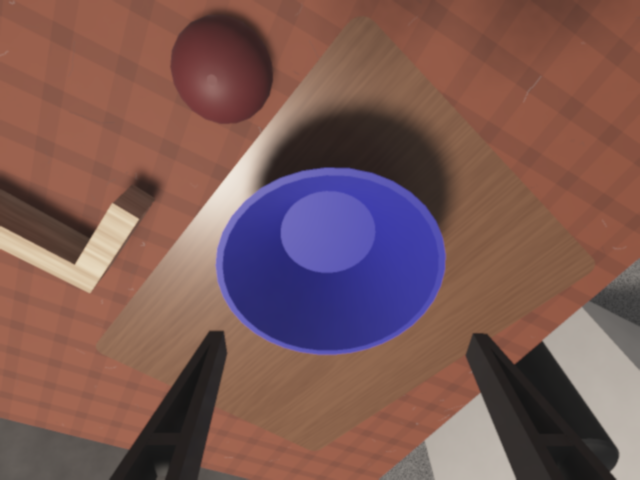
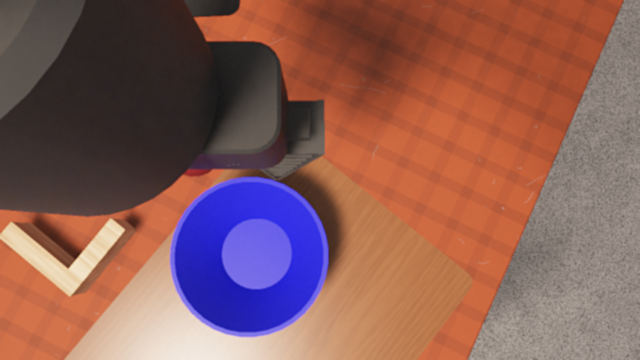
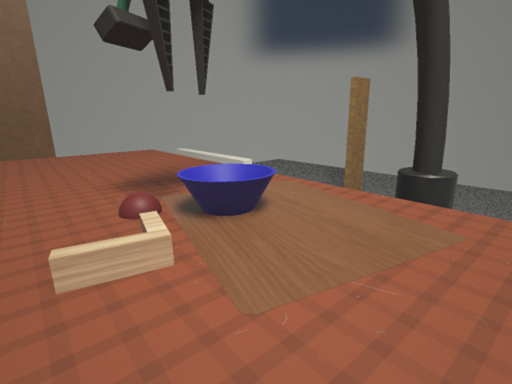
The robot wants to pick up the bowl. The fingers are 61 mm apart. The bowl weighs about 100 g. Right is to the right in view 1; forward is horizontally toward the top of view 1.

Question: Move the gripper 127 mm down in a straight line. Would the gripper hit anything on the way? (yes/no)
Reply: yes
